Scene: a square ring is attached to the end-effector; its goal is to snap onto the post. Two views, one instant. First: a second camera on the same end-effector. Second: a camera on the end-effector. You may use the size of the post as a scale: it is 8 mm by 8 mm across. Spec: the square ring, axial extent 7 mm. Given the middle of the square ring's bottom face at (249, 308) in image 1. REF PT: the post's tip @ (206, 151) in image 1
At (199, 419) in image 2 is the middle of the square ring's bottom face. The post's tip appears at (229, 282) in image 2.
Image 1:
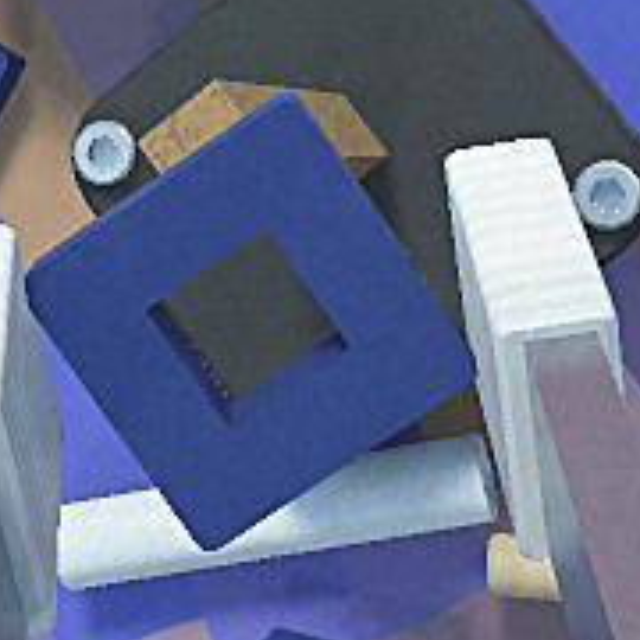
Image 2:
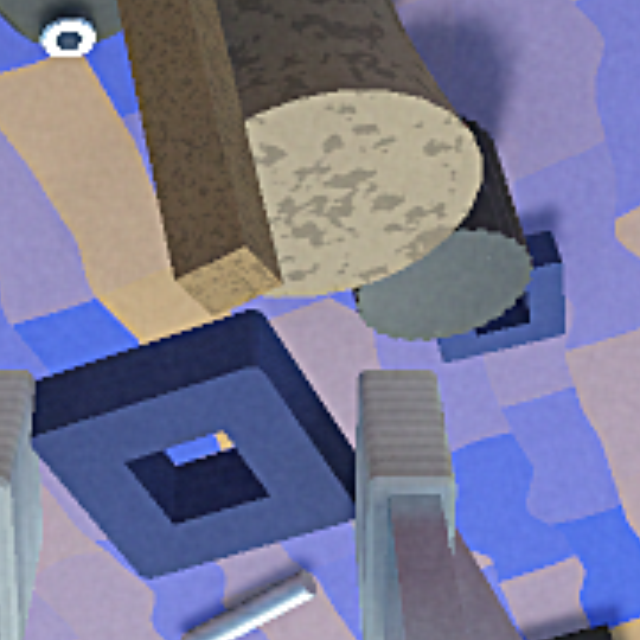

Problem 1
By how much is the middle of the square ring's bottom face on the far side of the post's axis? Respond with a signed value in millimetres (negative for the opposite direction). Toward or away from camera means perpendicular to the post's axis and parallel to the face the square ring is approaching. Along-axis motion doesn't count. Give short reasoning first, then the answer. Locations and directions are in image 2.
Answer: Image 2: leading end at (199, 419), post at (229, 282)
Image 1: leading end at (249, 308), post at (206, 151)
Let g be the gap along the axis, d the offset away from image 2's camera, and s the offset to the right in image 2
s ≈ -5.3 mm
In image 2 it looks 10.9 mm out along the axis: 0.81 g + 0.59 d + 0.01 s = 10.9
In image 1 it looks 10.4 mm across the axis (down is positive): -0.97 d + 0.24 s = 10.4
Solving: g = 22.3 mm, d = -12.0 mm
Answer: -12.0

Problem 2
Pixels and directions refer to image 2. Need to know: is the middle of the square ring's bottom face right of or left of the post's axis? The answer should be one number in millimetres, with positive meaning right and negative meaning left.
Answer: -5.3

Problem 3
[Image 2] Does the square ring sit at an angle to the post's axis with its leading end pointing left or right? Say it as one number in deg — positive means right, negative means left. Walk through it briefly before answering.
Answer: Leading end at (199, 419)
10 mm back along its center line: (197, 508)
If it were straight, that would be at (219, 516)
The difference has a component of 19.9 px left
At about 11.93 px/mm, that's 19.9 / 11.93 = 1.7 mm
Its tail end leans asin(1.7 / 10) = 10° that way, so its leading end points right
Answer: +10

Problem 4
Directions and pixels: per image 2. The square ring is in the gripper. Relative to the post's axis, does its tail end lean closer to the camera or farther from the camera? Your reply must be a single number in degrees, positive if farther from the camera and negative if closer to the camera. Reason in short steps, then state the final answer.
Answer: If it were straight, the square ring would be seen about 57° from end-on
It's seen about 48° from end-on
Its tail end leans 57 - 48 = 9° closer to the camera, so its leading end points farther from the camera
Answer: -9

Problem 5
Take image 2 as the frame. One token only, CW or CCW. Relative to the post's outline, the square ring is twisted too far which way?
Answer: CW

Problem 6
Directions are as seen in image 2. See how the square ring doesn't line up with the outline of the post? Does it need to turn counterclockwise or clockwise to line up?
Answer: counterclockwise

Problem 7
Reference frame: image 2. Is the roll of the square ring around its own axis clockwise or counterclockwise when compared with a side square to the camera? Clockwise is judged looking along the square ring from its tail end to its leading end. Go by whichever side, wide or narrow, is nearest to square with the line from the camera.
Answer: counterclockwise

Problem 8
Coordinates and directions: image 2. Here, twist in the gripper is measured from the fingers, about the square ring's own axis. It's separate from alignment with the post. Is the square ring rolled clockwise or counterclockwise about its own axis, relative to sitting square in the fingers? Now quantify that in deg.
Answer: 25 deg counterclockwise
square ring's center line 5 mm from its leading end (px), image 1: (248, 323)
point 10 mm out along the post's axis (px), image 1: (174, 152)
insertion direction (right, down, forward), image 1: [0.26, 0.00, 0.97]
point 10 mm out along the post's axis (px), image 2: (248, 365)
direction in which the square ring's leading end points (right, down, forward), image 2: [0.00, -0.75, 0.66]
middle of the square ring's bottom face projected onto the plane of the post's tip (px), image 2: (158, 218)
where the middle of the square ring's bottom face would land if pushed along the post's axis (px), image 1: (312, 285)

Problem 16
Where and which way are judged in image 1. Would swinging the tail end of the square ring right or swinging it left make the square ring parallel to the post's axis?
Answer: left

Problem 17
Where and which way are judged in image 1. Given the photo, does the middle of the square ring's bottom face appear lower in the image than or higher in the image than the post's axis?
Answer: lower

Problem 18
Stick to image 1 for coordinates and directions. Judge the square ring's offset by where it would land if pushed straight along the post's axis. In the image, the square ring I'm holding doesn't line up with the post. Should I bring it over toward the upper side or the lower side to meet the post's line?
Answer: upper
